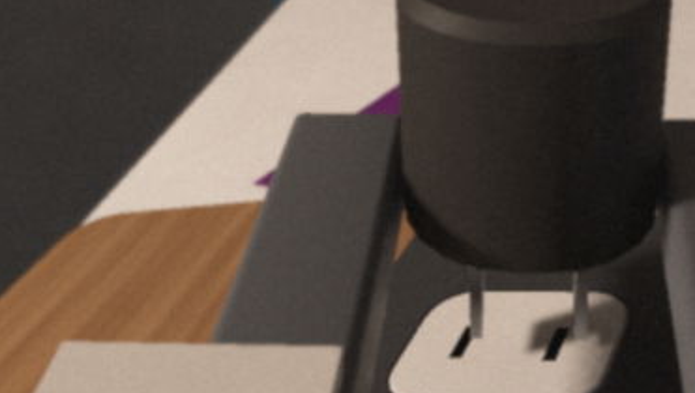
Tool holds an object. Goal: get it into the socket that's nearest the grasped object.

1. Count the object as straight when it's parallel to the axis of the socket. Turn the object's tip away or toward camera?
toward
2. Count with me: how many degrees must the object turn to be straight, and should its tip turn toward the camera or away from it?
8 degrees, toward the camera.
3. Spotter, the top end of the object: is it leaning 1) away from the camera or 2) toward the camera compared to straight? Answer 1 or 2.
2
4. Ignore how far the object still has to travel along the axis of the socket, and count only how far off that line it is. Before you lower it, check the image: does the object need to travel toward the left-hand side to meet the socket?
Yes
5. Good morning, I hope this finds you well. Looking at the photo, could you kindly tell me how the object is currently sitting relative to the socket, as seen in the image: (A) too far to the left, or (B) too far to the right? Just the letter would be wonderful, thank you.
B
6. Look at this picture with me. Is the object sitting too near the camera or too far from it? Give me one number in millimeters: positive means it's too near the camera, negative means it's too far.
+1.9 mm
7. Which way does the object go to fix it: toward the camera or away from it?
Away from the camera, 1.9 mm.
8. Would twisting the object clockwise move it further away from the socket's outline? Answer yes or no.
No
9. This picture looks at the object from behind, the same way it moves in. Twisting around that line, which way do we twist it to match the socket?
Clockwise.
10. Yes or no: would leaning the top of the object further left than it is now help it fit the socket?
yes
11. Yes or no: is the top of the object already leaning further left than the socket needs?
no
